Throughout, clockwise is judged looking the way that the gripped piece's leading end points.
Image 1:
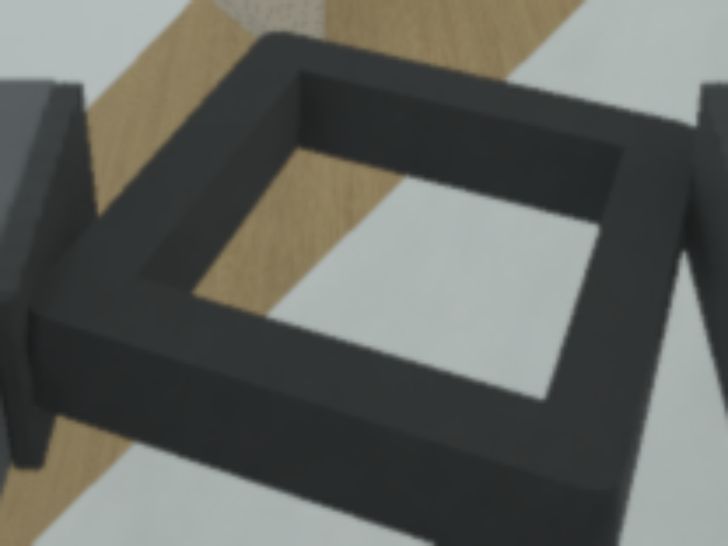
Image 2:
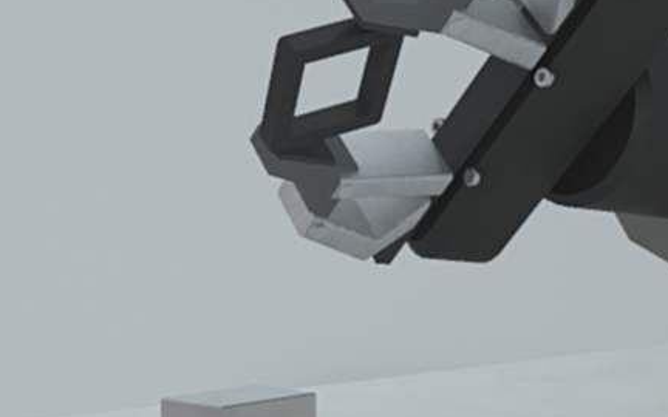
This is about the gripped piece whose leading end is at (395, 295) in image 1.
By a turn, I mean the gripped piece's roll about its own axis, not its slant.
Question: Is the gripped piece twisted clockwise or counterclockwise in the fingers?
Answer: clockwise
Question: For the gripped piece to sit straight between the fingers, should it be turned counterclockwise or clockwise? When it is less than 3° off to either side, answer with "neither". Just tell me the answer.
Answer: counterclockwise
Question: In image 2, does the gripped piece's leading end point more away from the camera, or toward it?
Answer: toward
